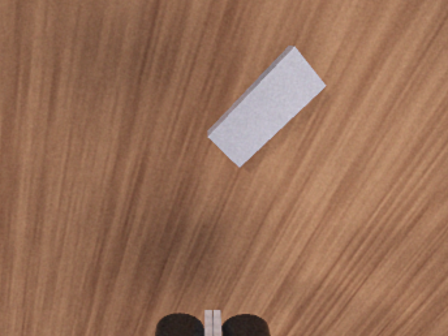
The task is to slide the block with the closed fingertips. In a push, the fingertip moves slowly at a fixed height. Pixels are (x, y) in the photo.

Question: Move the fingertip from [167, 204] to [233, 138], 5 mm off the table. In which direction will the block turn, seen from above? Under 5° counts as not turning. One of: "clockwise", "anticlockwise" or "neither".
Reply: neither
